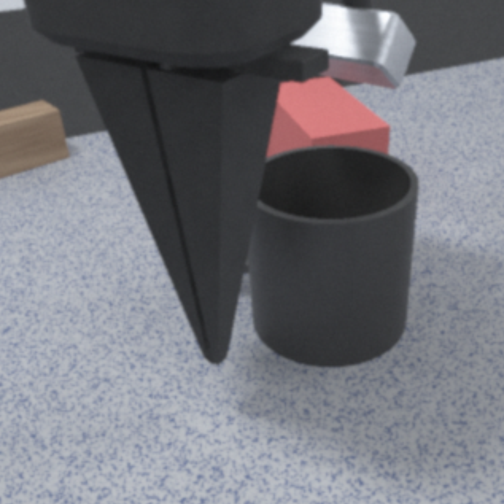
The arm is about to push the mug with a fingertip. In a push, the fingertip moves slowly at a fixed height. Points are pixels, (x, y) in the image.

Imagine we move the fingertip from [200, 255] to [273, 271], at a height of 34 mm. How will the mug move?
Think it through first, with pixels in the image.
In the image, it goes mostly right.
The center of mass is at [318, 260].
The push's line passes below the center of mass.
Pushing right, below the center of mass, turns it counterclockwise.
Answer: It slides, and turns counterclockwise by about 15° (seen from above).
